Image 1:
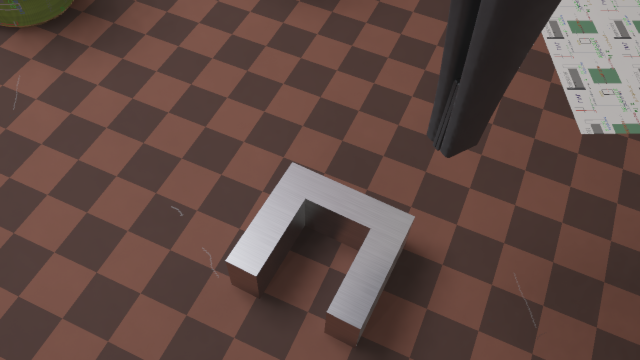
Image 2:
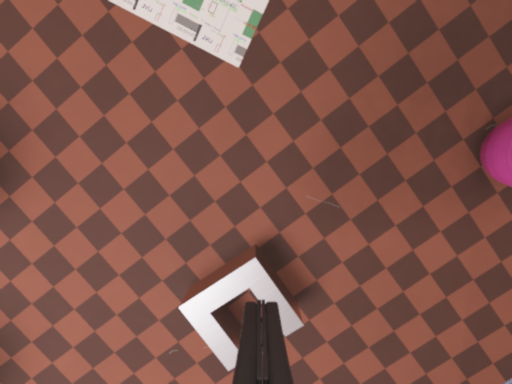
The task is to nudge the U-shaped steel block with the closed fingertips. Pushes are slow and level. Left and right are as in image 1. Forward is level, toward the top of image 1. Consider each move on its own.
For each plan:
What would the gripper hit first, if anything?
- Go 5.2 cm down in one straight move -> Nothing
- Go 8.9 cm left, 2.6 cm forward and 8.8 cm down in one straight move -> The U-shaped steel block
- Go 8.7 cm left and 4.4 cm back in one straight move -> Nothing
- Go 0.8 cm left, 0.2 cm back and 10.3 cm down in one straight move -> The U-shaped steel block
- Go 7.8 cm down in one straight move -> The U-shaped steel block
